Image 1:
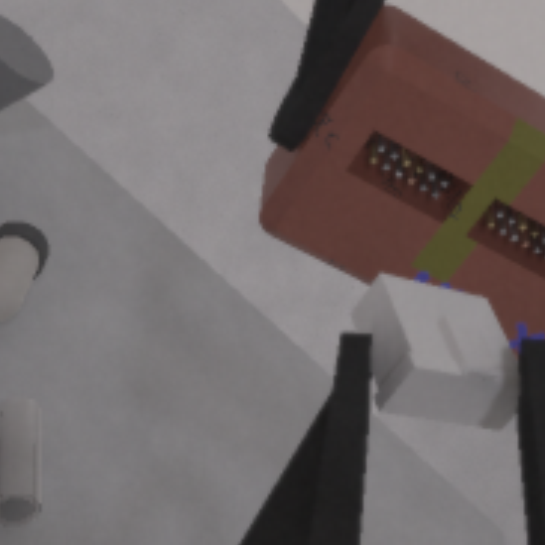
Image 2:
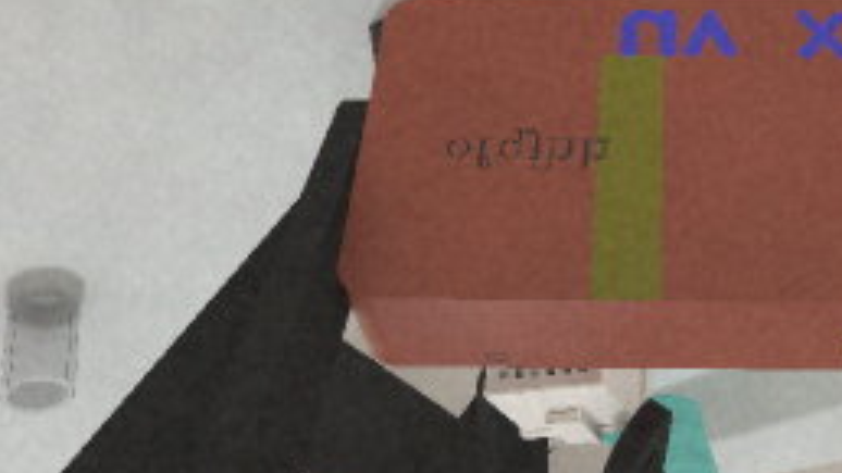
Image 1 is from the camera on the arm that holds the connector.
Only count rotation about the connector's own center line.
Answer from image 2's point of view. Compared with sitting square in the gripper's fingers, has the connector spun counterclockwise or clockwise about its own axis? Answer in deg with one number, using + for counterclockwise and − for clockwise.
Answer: 32
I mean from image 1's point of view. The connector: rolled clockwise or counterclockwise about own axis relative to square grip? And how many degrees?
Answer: 32 degrees clockwise
